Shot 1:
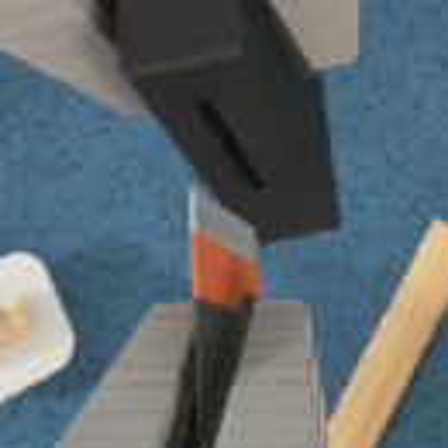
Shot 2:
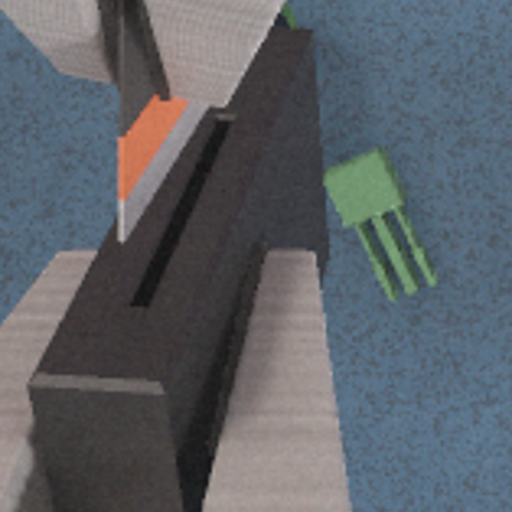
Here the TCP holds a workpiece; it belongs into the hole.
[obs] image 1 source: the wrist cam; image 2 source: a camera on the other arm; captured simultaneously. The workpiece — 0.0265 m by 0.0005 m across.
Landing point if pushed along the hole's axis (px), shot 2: (180, 227)
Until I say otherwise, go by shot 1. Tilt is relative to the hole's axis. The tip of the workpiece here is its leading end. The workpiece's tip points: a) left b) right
b
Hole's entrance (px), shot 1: (232, 151)
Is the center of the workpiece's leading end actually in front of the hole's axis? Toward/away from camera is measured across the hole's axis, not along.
Yes
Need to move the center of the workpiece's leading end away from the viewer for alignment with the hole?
Yes
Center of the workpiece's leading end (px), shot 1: (224, 210)
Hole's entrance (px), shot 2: (186, 201)
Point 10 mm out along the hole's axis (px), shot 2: (175, 120)
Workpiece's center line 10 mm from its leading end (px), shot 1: (229, 310)
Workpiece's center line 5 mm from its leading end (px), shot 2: (171, 115)
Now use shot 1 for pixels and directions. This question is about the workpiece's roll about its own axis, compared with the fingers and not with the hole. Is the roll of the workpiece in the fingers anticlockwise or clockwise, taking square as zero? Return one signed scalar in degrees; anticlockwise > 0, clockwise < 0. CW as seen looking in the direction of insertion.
0
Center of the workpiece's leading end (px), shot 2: (171, 162)
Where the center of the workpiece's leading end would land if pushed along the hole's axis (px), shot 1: (219, 140)
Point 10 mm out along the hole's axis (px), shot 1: (240, 239)
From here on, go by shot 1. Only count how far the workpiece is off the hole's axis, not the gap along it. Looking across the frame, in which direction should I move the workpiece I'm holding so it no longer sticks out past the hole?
To the right.
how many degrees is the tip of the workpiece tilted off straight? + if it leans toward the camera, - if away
+10°
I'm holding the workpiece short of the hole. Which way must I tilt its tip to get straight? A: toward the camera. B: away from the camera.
B
